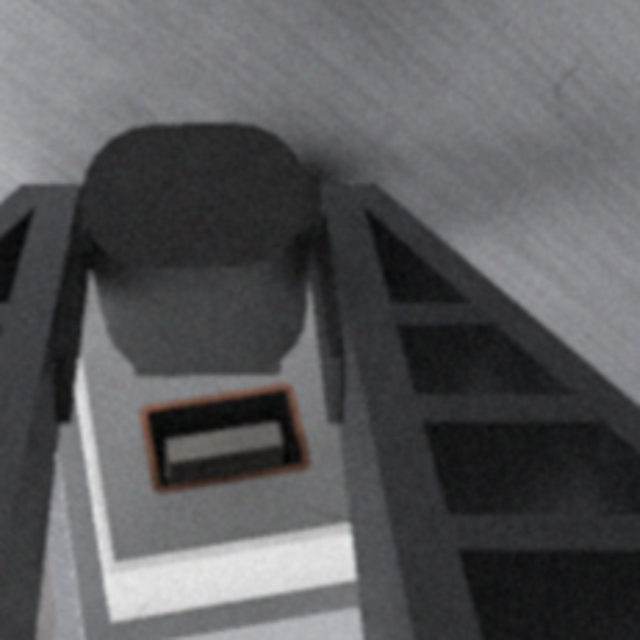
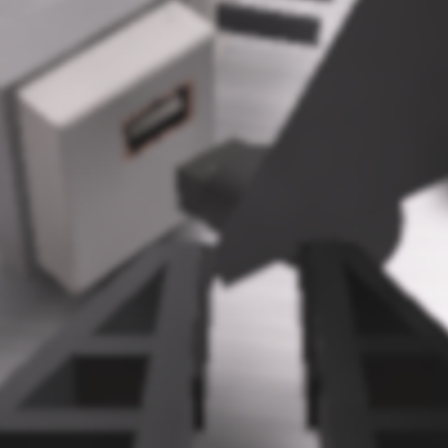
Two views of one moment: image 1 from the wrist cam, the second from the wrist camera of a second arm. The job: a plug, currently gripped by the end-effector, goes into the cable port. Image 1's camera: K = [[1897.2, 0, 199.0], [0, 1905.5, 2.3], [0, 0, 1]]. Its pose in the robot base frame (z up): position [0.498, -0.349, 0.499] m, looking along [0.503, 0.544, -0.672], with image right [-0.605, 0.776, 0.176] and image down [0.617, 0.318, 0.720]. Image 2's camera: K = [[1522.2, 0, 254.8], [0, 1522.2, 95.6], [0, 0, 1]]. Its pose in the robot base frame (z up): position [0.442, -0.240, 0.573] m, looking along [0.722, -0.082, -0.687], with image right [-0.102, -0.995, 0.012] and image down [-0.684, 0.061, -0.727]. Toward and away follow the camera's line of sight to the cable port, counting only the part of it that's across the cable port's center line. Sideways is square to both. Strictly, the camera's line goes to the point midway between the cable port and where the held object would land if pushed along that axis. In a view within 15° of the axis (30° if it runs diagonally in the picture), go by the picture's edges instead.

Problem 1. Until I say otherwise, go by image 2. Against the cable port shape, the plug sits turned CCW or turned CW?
CW
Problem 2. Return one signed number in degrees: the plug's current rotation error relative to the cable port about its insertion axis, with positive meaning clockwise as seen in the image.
10
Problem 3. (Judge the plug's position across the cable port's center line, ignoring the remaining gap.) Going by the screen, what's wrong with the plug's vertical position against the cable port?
It's low
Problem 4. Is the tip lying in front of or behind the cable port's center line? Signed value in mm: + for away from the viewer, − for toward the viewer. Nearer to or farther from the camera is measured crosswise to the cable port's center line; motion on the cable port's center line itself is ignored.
+4.2
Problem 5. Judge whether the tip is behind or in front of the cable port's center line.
Behind
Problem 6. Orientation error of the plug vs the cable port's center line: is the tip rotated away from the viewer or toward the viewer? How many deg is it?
10 degrees away
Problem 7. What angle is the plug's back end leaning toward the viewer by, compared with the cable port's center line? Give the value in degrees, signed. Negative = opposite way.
+10
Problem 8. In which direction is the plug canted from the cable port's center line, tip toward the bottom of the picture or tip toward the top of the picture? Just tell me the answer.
Down
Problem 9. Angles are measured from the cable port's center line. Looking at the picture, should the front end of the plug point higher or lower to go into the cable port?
higher
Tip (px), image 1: [207, 335]
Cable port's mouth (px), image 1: [224, 437]
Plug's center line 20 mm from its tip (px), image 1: [199, 251]
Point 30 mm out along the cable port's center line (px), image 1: [225, 236]
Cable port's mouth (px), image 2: [158, 119]
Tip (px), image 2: [204, 172]
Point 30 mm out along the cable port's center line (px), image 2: [301, 229]
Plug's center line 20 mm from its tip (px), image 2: [305, 215]
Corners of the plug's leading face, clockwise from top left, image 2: [172, 166], [232, 135], [235, 177], [176, 210]
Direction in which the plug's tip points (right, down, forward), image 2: [-0.73, -0.27, 0.63]
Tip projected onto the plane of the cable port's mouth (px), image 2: [162, 140]
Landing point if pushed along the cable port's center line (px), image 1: [208, 393]
